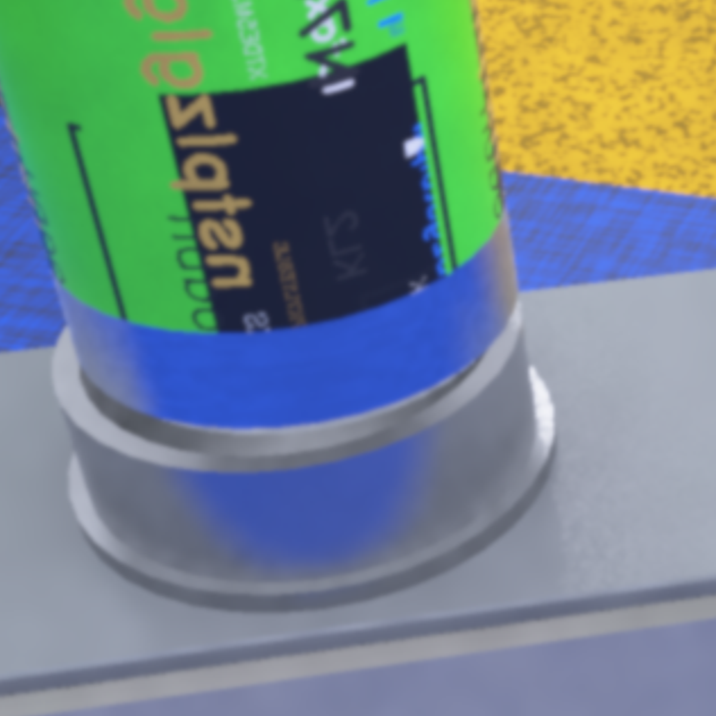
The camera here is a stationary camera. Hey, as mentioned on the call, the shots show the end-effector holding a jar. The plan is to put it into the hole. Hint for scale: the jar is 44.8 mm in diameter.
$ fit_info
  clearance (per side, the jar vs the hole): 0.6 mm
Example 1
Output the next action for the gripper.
Shift the jar 2 mm left and 17 mm to the far side. Then slide it straight in.

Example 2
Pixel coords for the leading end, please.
[303, 322]

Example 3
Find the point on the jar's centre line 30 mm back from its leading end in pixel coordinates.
[244, 52]

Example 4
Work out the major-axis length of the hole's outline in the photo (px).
420 px

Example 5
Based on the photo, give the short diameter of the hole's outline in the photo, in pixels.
222 px

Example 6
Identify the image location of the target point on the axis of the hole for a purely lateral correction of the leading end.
[269, 241]

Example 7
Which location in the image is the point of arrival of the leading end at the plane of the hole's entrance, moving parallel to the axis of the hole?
[324, 416]

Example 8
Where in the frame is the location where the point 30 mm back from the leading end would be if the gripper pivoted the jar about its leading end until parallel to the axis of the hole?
[243, 57]
